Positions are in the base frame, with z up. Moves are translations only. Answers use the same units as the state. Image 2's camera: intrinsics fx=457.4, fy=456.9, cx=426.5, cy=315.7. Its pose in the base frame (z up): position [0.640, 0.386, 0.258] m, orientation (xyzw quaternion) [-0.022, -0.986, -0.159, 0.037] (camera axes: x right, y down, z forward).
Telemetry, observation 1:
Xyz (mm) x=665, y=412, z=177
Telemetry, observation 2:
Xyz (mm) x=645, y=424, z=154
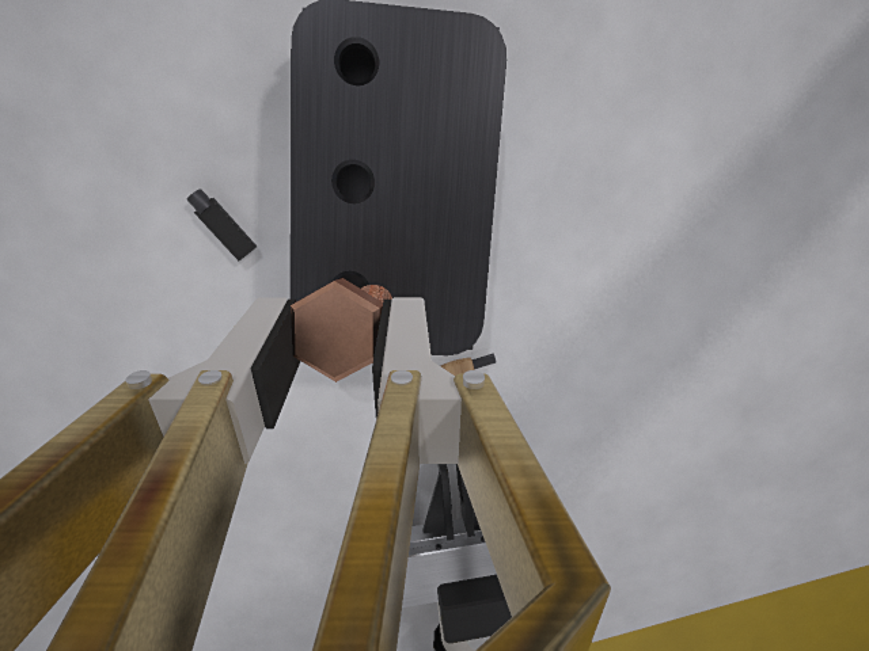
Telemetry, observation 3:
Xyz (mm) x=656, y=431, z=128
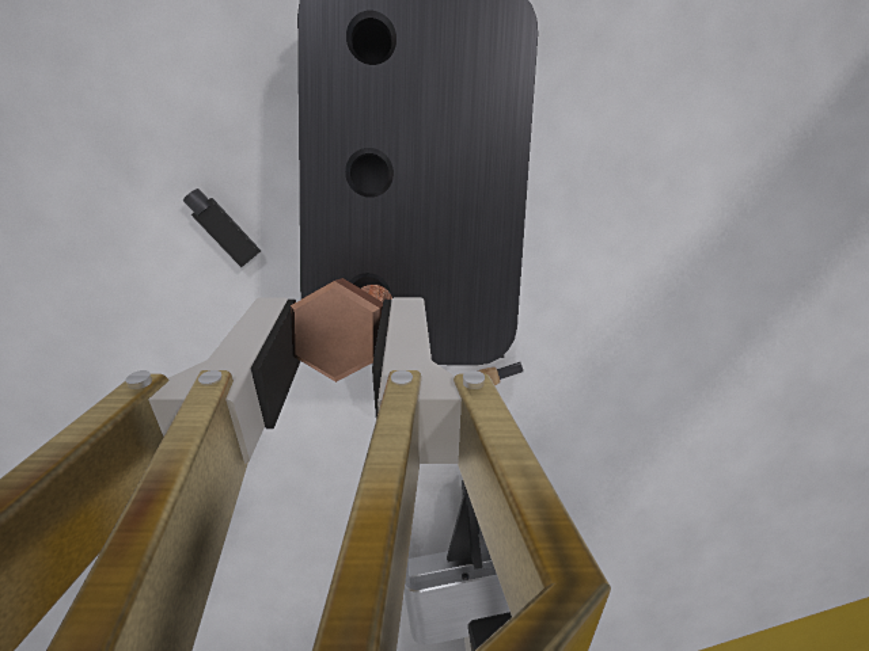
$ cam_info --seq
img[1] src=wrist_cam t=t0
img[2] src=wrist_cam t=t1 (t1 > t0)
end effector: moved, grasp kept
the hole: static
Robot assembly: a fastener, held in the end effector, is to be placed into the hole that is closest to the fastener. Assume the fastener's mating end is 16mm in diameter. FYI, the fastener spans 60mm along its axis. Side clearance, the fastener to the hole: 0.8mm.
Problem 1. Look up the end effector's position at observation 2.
x=645, y=424, z=154
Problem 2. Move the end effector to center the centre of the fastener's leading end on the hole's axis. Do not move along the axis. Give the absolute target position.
x=660, y=432, z=128
